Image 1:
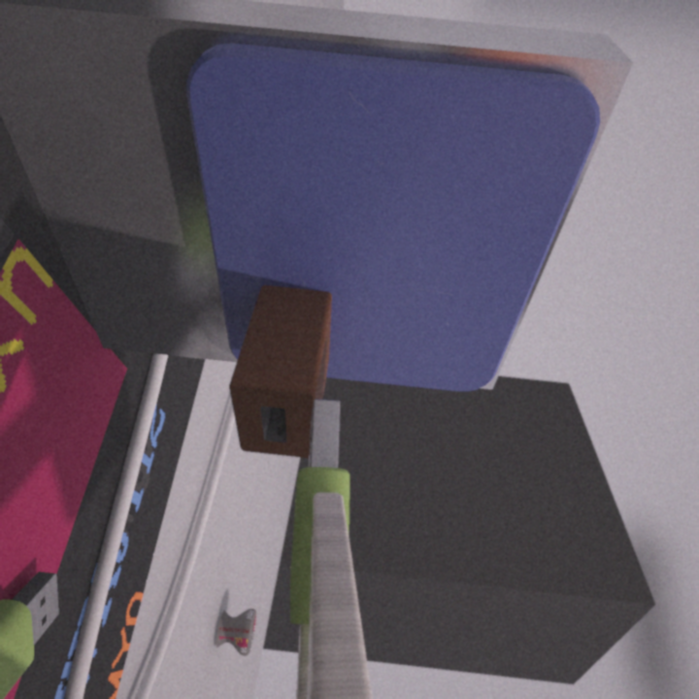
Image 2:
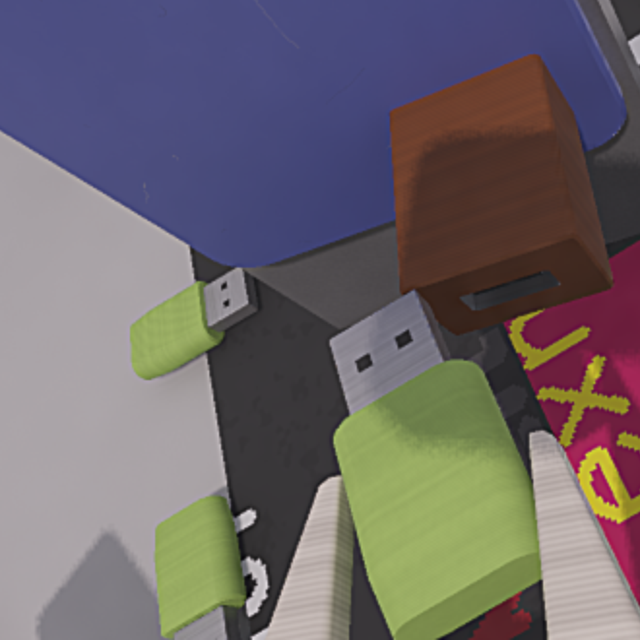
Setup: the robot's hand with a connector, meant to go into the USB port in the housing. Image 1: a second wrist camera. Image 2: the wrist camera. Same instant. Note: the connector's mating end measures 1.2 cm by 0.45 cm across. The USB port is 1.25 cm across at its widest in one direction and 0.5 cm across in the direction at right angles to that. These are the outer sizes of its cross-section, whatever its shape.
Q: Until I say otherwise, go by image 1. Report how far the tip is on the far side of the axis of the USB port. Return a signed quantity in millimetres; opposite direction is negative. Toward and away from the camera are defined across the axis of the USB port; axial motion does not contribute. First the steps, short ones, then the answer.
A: Image 1: tip at (324, 410), USB port at (274, 425)
Image 2: tip at (380, 322), USB port at (510, 291)
Let g be the gap along the axis, d the offset away from image 1's camera, and s the offset to the right in image 1
s ≈ 9.0 mm
In image 1 it looks -4.4 mm out along the axis: 0.84 g + 0.55 d - 0.03 s = -4.4
In image 2 it looks -16.1 mm across the axis (right is positive): 0.98 d - 0.21 s = -16.1
Solving: g = 4.6 mm, d = -14.5 mm
Answer: -14.5

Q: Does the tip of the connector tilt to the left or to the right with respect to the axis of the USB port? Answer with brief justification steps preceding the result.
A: Tip at (324, 410)
10 mm back along its center line: (322, 465)
If it were straight, that would be at (317, 458)
The difference has a component of 6.9 px to the right
At about 5.86 px/mm, that's 6.9 / 5.86 = 1.2 mm
Its back end leans asin(1.2 / 10) = 7° that way, so its tip points to the left
Answer: Left

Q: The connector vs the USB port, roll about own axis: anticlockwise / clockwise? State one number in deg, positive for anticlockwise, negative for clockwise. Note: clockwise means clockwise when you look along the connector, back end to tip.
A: -4

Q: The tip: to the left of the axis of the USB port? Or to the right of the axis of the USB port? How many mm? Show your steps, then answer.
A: Tip at (324, 410), USB port at (274, 425)
Gap along the axis ≈ 4.5 mm
Pushed straight in, it lands at (327, 390)
Its miss has a component of 45.7 px to the right
Scale that way ≈ 5.07 px/mm
Offset = 45.7 / 5.07 = 9.0 mm
Answer: 9.0 mm right

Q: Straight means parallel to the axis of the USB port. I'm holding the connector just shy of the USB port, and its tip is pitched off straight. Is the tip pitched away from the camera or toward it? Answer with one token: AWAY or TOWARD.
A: TOWARD
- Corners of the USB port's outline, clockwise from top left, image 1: (260, 405), (285, 408), (287, 442), (264, 440)
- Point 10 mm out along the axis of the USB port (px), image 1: (264, 467)
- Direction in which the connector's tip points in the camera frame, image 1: [0.02, -0.90, 0.43]
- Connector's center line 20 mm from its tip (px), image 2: (430, 468)
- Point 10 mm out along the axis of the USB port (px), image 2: (520, 364)
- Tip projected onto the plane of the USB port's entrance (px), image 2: (378, 288)

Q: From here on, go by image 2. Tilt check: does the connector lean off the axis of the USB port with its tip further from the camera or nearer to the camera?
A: Further

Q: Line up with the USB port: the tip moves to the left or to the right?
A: Right

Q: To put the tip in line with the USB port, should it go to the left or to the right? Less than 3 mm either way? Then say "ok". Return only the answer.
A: Right

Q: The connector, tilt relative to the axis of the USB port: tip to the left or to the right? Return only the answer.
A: Left

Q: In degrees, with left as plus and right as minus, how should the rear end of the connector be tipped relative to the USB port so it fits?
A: +14°
